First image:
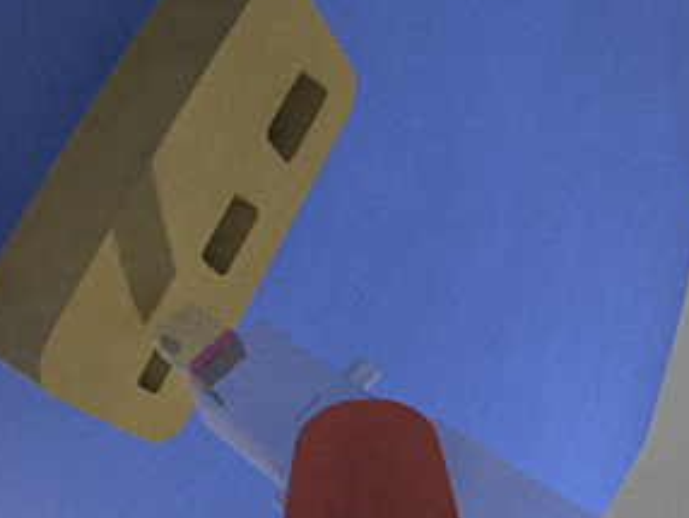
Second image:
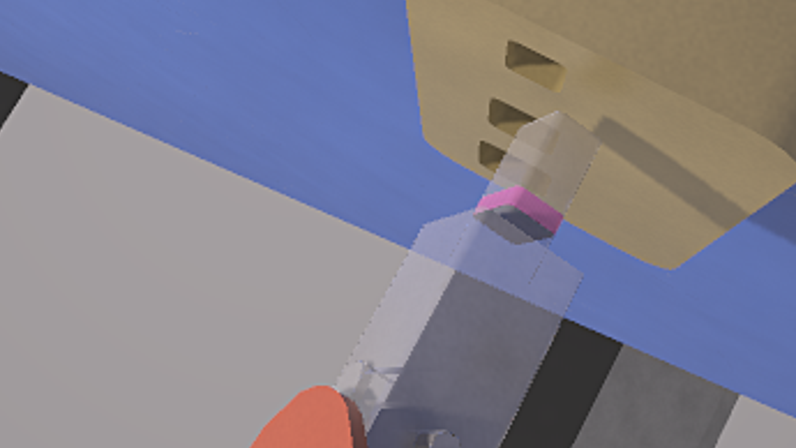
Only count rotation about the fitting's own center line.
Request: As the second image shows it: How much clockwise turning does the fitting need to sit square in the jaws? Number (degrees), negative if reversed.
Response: 11.5
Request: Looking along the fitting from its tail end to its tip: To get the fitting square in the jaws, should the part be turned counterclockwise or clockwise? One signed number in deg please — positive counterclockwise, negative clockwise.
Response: -11.5
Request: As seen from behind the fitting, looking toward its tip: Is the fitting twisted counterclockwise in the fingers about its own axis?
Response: Yes
